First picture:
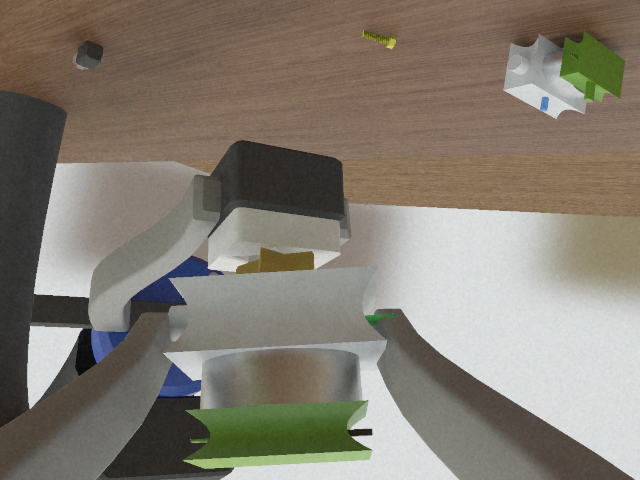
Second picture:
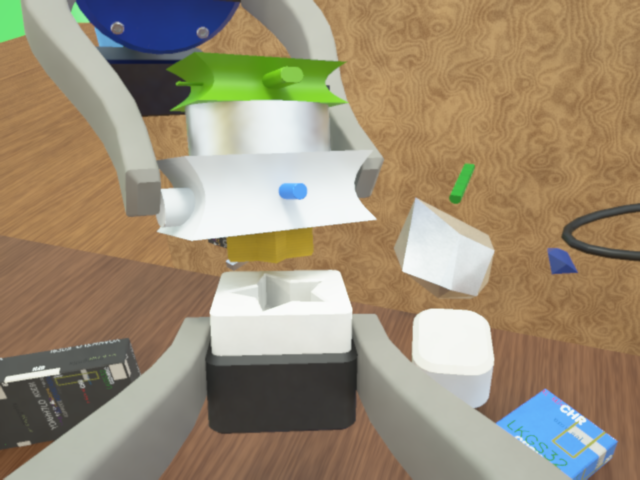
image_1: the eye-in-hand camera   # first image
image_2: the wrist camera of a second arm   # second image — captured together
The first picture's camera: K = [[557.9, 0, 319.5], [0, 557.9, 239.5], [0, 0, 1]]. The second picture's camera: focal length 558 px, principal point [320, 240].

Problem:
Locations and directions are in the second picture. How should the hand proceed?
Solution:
Tilt the gripped part's tail end 3° right and 8° closer to the camera, pivoting on its tip. Turn it 28° clockwise, as seen from its tail end. Shift the gripped part 2.7 mm right and 12.6 mm closer to the camera. Then slide it straight in.
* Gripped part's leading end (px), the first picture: [279, 263]
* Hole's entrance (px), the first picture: [272, 261]
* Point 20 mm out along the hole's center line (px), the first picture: [272, 333]
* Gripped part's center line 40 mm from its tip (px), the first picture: [281, 428]
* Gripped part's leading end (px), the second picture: [269, 257]
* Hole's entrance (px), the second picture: [281, 290]
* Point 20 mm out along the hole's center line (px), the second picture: [280, 205]
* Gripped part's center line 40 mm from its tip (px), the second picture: [259, 93]
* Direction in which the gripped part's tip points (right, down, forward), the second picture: [0.05, 0.99, 0.13]
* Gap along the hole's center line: 4.3 mm
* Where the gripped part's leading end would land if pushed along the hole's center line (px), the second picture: [269, 273]
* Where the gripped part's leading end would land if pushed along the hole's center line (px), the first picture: [279, 247]
